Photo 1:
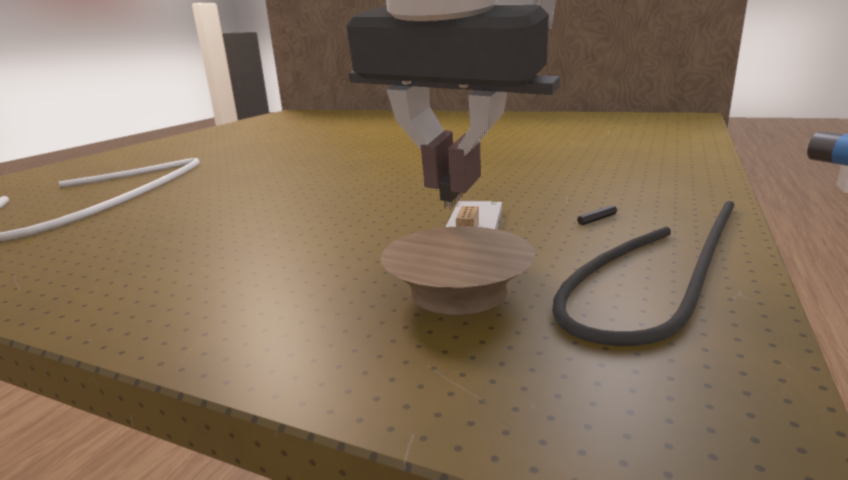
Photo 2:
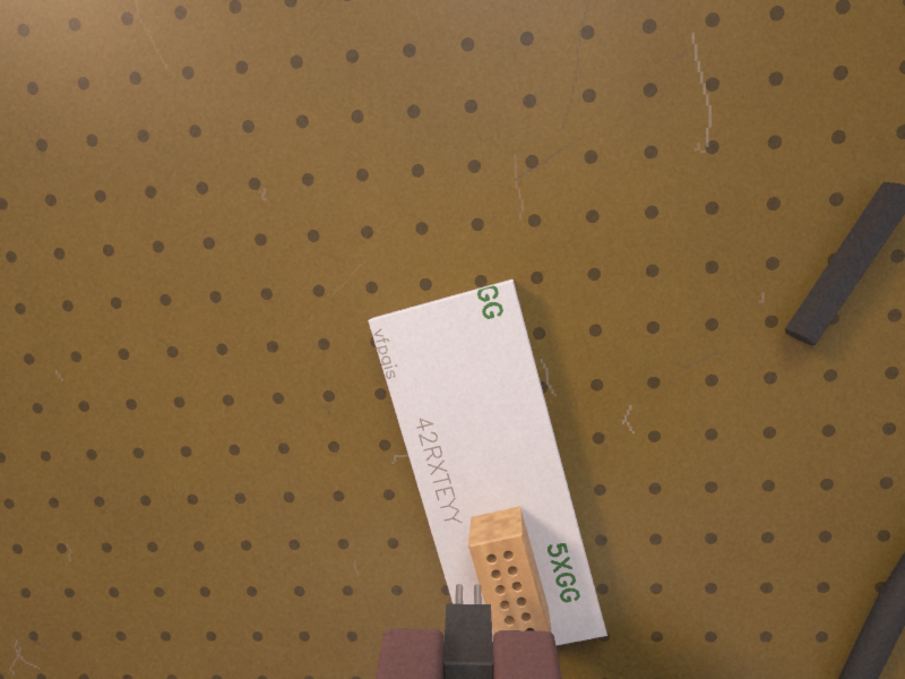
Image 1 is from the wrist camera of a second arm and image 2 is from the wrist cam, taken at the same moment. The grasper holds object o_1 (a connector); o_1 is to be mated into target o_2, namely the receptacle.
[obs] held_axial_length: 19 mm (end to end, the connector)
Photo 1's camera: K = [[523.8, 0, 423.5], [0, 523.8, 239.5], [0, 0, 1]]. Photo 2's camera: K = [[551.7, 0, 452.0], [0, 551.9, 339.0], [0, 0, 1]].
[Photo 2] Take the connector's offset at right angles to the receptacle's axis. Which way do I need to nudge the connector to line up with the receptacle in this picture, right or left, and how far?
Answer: Right, 8.4 mm
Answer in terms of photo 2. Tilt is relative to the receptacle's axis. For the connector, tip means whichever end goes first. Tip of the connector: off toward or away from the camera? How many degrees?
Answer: Toward, 10°
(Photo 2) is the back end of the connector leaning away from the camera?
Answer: yes
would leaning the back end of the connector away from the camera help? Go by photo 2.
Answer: no
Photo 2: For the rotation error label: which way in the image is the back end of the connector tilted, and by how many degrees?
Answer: Right, 4°
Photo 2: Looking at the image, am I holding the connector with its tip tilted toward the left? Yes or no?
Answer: Yes
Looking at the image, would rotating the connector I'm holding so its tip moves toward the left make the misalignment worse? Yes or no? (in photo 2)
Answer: Yes
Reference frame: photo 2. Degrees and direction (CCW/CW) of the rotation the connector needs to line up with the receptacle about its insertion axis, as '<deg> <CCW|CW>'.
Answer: 16 CCW
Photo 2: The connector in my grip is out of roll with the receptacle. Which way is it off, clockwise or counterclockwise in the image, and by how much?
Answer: Clockwise, by 16°.
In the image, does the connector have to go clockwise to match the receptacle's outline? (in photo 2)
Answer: No.
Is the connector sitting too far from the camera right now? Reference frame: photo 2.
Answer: Yes
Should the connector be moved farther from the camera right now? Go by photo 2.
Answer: No
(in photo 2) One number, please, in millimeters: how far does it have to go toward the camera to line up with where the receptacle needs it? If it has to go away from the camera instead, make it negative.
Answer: +2.3 mm
